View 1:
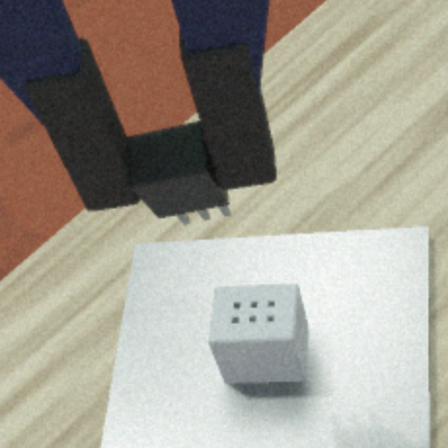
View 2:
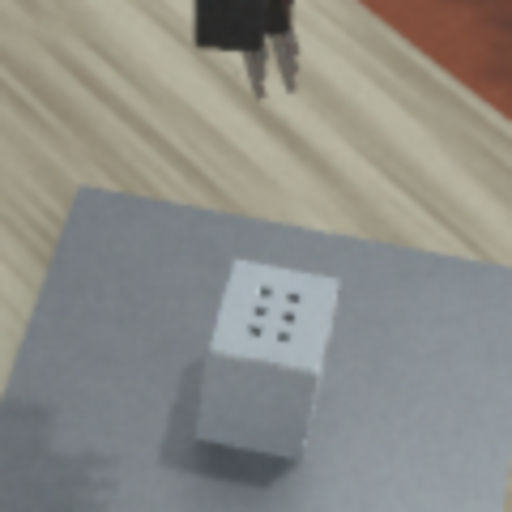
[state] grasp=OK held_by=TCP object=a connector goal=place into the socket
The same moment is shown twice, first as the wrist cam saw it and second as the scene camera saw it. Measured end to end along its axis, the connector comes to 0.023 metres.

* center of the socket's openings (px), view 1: [253, 311]
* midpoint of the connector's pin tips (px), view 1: [205, 207]
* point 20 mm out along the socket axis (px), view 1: [232, 248]
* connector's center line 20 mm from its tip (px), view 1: [170, 160]
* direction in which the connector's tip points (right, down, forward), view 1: [0.21, 0.12, 0.97]
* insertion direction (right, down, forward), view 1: [0.18, 0.47, 0.86]
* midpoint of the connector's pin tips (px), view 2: [278, 74]
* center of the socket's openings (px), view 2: [274, 313]
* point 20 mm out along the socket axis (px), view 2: [293, 191]
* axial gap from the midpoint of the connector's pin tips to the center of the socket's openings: 36 mm
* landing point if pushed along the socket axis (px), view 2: [246, 302]
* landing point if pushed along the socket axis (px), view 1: [246, 327]
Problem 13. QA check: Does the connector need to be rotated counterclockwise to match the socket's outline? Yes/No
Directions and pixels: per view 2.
No
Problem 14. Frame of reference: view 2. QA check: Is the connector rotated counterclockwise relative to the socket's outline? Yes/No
Yes
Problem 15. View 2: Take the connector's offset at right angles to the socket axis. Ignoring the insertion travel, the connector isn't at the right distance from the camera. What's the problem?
It's too far from the camera.
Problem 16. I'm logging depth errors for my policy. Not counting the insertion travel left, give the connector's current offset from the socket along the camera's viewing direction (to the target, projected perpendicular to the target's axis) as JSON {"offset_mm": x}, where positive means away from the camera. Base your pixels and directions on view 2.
{"offset_mm": 1}
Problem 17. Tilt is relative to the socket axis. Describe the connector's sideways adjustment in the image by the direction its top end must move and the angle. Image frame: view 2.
Right, 21°
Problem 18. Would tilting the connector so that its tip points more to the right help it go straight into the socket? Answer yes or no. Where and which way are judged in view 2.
no
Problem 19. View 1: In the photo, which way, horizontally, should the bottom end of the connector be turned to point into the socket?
Left
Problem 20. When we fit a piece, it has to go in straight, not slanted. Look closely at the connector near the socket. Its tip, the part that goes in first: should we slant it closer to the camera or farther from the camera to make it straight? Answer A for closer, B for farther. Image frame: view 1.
A
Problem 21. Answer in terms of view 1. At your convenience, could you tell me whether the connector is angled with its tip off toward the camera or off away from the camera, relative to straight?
Away
